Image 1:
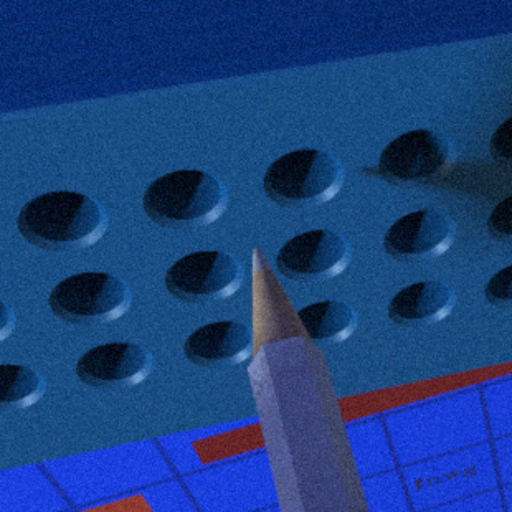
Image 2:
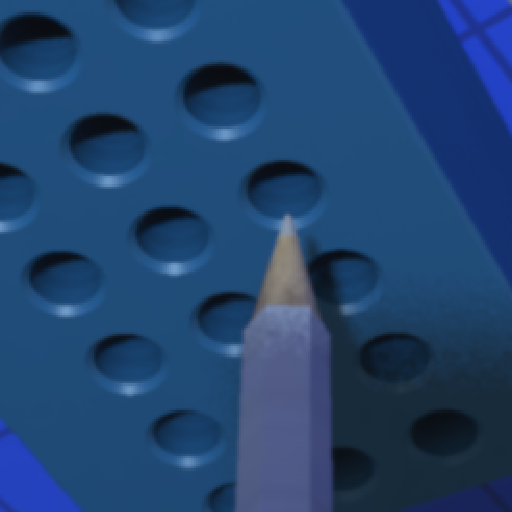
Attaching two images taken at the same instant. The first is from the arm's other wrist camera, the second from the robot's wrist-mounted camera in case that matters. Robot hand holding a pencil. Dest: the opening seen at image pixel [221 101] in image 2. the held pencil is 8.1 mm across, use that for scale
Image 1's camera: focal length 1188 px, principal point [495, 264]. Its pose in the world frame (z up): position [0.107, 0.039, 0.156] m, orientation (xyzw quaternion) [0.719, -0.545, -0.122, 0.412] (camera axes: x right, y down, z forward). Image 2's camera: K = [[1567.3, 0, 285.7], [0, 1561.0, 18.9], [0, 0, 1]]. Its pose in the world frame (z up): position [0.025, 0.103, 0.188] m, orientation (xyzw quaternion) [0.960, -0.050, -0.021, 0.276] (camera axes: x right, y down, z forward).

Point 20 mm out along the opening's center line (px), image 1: [205, 322]
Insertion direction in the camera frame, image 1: [-0.27, -0.73, 0.63]
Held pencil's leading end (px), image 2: [288, 217]
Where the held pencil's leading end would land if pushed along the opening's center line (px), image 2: [289, 132]
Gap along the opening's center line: 14.8 mm
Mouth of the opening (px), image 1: [186, 200]
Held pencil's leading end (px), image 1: [256, 250]
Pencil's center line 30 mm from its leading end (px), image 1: [314, 470]
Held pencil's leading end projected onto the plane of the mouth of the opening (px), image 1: [238, 162]
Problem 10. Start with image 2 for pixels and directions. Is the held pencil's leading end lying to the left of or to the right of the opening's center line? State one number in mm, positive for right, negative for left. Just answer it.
7.7
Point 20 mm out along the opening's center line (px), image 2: [211, 218]
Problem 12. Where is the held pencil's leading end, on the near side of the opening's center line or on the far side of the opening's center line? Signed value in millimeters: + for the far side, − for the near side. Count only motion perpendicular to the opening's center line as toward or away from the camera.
3.7
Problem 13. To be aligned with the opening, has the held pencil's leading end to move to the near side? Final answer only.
Yes
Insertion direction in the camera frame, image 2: [0.01, -0.53, 0.85]
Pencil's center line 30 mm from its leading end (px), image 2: [284, 449]
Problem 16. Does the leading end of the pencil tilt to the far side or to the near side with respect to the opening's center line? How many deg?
Near side, 2.6 degrees
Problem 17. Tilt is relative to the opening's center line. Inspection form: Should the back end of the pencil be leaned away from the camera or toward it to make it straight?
The back end should be leaned 2.6° toward the camera.
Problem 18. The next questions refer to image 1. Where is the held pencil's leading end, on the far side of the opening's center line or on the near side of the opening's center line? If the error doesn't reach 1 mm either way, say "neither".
Near side
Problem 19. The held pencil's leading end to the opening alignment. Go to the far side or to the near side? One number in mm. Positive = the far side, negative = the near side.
4.9
